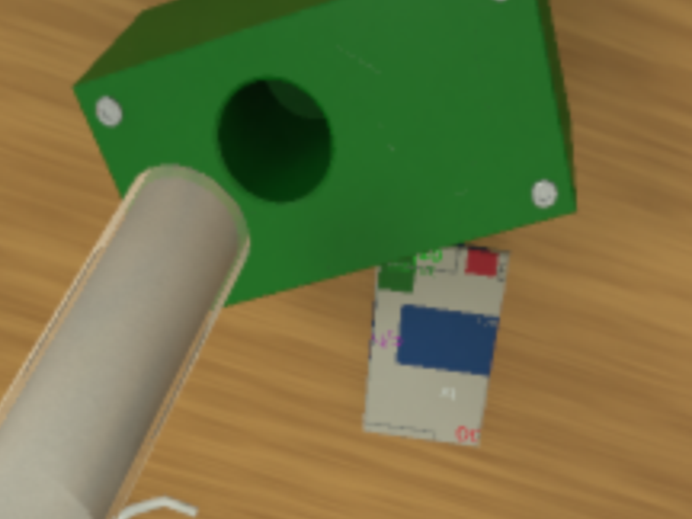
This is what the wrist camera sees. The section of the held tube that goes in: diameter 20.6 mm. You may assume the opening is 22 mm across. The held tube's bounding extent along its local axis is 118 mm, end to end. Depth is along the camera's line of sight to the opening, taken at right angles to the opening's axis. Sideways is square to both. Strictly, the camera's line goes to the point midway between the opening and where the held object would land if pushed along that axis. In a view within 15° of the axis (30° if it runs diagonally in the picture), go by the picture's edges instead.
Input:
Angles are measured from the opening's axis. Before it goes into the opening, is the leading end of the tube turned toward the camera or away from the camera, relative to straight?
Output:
toward
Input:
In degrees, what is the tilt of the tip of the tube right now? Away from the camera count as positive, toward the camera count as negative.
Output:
-16°
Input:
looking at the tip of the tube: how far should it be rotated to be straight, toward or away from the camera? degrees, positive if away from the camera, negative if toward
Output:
+16°
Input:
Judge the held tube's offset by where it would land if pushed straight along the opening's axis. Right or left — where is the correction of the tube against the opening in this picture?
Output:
Right
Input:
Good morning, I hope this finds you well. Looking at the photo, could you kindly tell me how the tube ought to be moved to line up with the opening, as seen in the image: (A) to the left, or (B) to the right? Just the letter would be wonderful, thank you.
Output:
B
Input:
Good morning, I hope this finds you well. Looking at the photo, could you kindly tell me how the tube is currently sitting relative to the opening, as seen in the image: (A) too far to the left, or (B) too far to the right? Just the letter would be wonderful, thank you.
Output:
A
